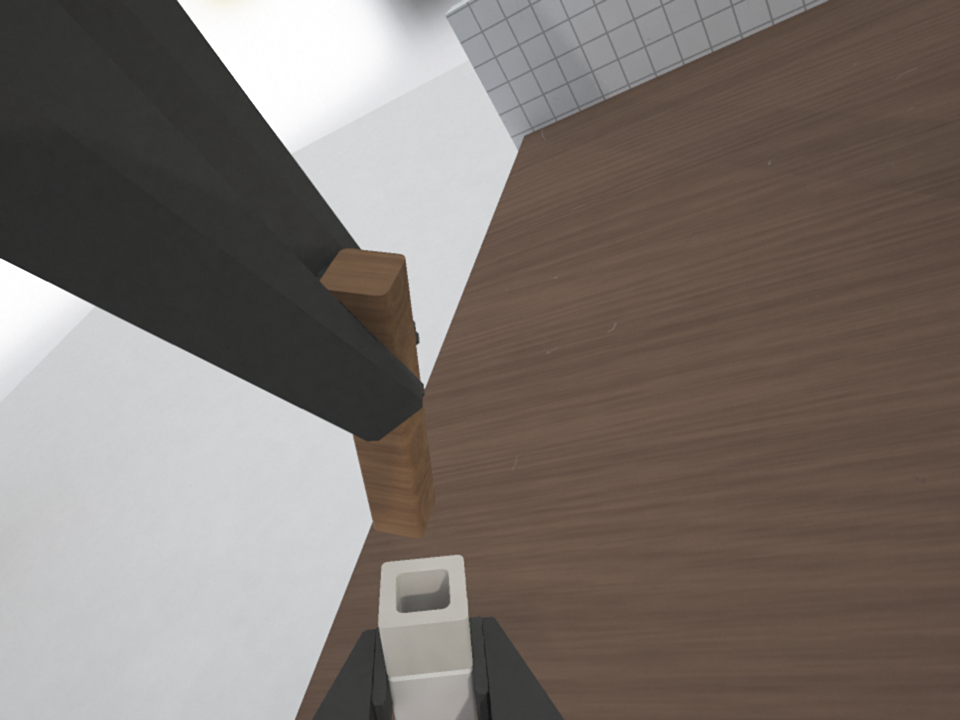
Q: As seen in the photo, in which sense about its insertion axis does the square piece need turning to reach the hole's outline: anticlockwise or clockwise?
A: anticlockwise
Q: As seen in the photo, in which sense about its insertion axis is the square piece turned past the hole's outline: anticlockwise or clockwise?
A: clockwise
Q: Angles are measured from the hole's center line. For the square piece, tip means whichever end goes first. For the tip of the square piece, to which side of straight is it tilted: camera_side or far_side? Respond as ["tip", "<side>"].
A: ["tip", "far_side"]
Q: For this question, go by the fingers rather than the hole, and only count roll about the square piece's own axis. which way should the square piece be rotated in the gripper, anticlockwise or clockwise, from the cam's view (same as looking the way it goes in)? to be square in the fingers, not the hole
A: anticlockwise
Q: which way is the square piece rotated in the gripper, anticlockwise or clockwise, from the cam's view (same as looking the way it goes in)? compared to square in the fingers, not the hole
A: clockwise
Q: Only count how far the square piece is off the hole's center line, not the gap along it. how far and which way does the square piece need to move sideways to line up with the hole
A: 1.1 mm right
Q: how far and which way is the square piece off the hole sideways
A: 1.1 mm left
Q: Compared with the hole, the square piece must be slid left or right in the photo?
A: Right
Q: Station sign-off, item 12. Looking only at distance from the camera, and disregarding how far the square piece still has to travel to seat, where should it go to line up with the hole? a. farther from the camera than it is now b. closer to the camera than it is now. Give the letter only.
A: b
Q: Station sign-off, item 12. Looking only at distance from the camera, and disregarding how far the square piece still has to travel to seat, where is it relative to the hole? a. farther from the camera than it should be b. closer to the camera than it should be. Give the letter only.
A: a
